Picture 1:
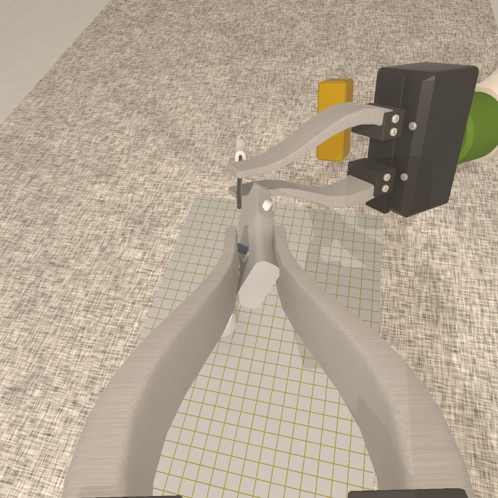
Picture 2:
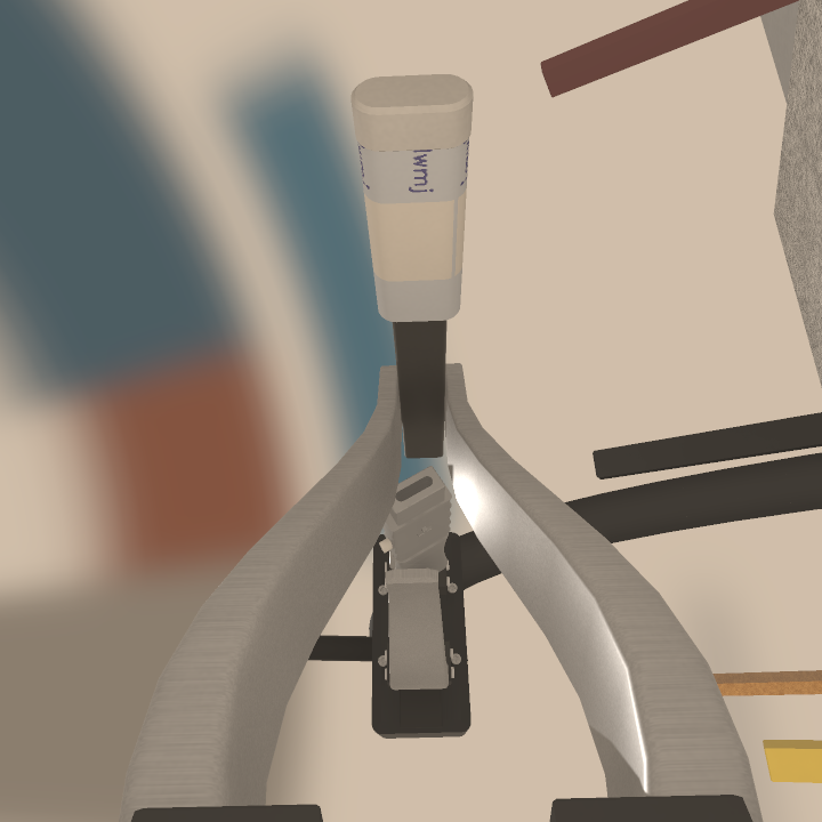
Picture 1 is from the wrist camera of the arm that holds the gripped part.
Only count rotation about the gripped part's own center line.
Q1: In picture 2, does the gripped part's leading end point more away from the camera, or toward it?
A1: toward

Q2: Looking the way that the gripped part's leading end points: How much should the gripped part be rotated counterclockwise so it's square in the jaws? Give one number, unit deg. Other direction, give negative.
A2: 29

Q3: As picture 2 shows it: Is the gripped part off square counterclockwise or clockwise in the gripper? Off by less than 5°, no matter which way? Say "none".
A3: counterclockwise

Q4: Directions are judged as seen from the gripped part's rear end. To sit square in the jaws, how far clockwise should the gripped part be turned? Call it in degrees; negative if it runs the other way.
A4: -29
